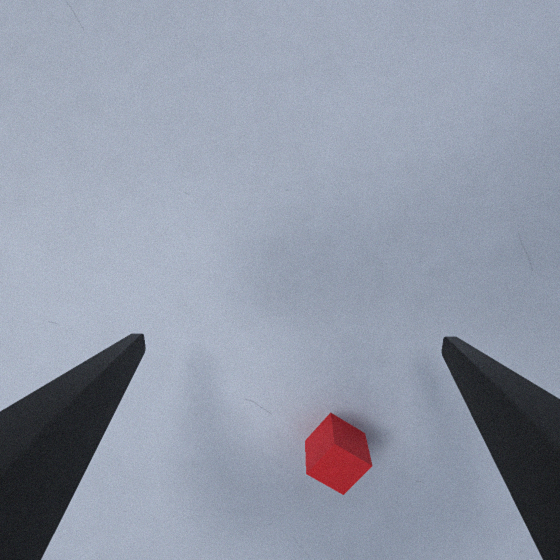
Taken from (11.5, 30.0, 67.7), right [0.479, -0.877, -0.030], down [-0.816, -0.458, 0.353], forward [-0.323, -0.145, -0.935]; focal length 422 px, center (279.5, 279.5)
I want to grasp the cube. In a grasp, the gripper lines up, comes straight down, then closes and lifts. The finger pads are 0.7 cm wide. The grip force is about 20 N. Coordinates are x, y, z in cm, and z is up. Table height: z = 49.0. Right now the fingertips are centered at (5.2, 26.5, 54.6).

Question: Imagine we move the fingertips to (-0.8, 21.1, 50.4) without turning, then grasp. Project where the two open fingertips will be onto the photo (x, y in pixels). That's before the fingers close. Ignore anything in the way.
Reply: (225, 435) and (430, 438)

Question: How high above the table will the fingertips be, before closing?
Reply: 1.4 cm

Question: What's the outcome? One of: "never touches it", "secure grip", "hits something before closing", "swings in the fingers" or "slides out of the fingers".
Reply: slides out of the fingers

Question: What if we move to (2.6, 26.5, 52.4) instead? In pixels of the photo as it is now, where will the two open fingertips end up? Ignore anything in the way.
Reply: (139, 362) and (387, 364)

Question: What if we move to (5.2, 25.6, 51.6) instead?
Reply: (187, 315) and (435, 317)

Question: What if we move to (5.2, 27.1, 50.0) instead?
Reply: (165, 284) and (396, 286)

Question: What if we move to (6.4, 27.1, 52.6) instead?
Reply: (159, 283) and (430, 285)

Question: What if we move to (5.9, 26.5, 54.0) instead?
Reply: (158, 315) and (449, 318)

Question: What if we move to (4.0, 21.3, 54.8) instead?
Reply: (258, 426) and (539, 431)

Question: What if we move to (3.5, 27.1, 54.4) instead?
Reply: (113, 365) and (397, 368)

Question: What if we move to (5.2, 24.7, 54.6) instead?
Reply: (191, 363) and (484, 367)
